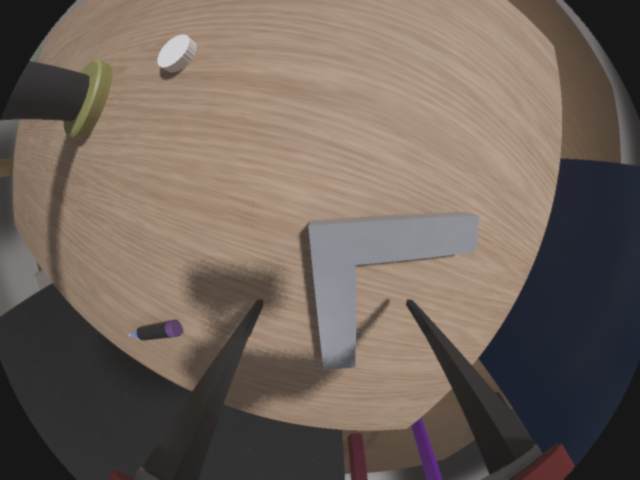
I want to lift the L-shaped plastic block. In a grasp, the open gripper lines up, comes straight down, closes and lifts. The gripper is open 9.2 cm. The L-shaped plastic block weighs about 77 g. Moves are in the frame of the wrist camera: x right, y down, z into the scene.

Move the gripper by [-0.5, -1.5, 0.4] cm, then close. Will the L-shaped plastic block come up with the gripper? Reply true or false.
true
